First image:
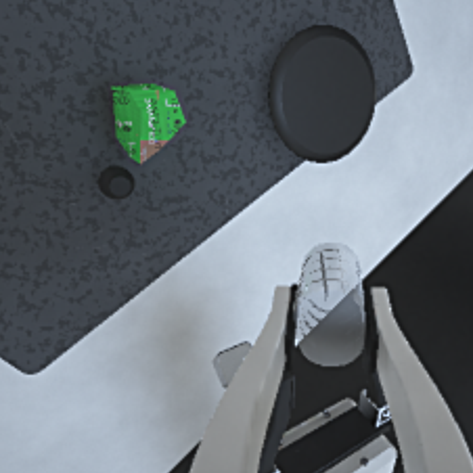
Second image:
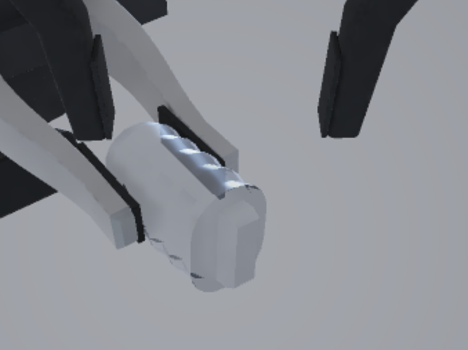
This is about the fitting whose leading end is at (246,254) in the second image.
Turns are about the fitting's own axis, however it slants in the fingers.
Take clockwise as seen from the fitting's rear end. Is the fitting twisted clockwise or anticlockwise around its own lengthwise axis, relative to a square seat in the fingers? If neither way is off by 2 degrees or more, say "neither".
anticlockwise
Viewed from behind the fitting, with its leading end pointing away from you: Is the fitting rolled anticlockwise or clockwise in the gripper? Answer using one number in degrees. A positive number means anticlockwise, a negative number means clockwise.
9
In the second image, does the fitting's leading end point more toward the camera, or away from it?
toward
